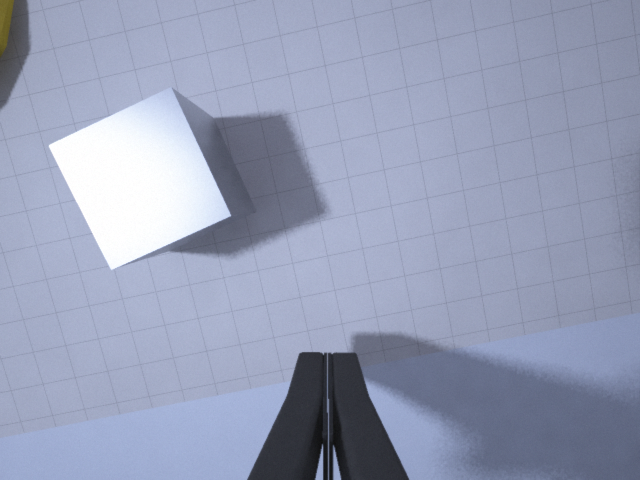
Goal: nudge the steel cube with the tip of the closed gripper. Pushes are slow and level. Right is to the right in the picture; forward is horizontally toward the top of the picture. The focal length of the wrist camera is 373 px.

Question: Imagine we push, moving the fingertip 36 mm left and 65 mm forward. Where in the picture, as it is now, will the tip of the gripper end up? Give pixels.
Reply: (227, 199)

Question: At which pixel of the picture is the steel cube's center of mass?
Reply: (169, 183)

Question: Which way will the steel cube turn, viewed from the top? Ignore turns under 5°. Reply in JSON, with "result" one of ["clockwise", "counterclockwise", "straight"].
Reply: {"result": "counterclockwise"}

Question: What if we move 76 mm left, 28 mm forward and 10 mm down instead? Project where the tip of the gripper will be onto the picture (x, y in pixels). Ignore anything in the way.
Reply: (134, 293)

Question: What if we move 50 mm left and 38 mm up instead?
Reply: (142, 440)

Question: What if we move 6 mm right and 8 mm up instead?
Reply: (344, 386)

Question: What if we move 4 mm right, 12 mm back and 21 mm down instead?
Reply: (336, 378)

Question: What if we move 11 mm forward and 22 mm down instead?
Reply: (327, 327)

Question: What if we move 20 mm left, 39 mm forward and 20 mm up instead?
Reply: (263, 285)
